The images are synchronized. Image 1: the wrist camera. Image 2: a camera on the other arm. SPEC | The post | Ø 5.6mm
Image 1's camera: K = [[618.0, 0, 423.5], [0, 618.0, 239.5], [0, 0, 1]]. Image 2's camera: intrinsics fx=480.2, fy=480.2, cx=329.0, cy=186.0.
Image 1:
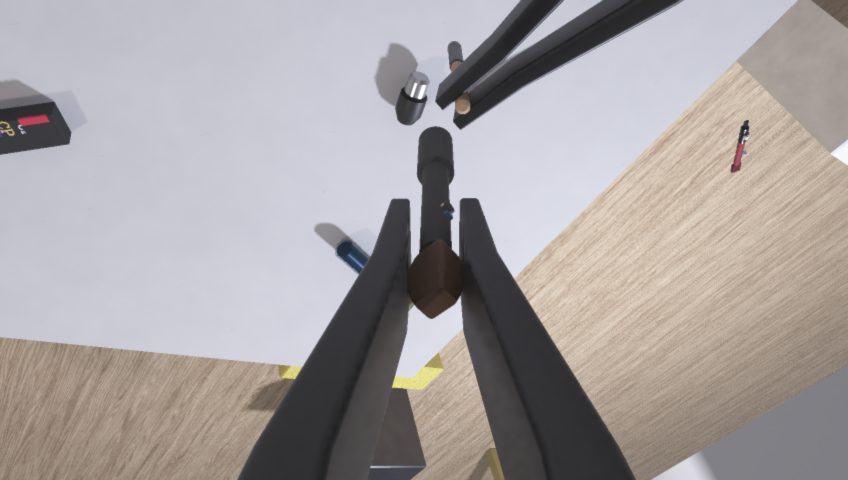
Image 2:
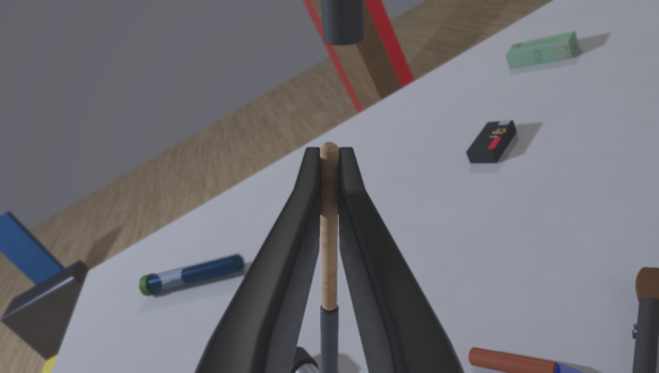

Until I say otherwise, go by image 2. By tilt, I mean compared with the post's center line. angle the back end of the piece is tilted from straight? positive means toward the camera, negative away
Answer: -3°
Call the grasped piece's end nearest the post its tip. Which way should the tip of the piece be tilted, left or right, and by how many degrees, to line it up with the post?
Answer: Left, 3 degrees
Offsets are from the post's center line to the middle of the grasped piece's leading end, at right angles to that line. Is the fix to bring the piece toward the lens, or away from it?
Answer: Toward the lens, 10 mm.
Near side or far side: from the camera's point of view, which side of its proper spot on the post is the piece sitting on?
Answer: Far side
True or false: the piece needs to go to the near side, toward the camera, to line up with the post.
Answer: True
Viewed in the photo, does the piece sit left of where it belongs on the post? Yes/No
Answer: No
